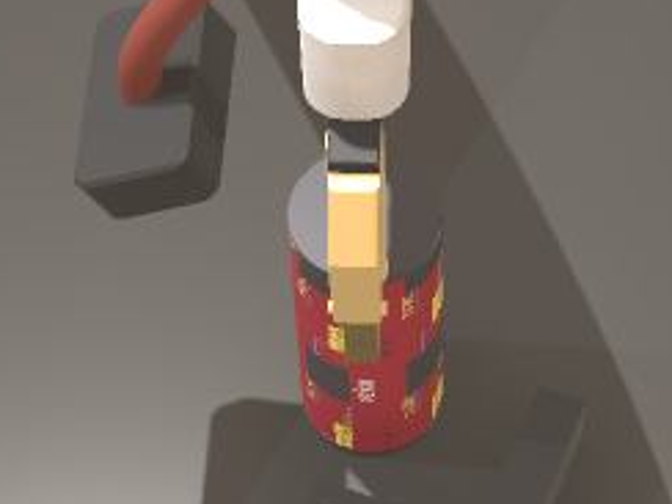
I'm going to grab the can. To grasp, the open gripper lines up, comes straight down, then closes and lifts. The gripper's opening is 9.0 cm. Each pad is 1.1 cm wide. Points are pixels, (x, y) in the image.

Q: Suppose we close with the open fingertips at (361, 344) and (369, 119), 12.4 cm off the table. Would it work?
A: Yes
